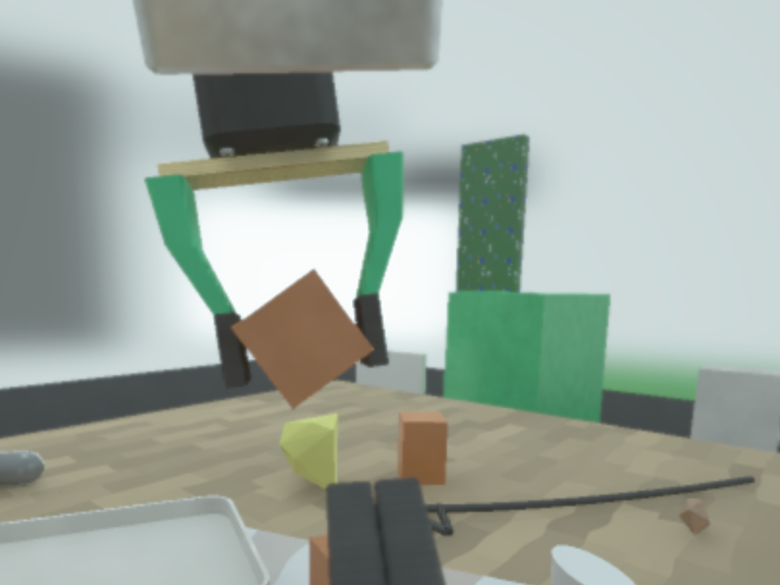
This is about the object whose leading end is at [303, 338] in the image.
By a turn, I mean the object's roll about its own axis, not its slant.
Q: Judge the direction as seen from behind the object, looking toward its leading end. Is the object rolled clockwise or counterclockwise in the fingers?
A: Clockwise
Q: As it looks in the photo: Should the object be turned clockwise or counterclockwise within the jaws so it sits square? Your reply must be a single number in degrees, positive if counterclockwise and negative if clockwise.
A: -28
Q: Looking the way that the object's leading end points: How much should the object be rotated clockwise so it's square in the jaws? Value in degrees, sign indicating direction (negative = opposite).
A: -28
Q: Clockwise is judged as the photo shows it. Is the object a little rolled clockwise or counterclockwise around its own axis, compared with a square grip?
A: Counterclockwise
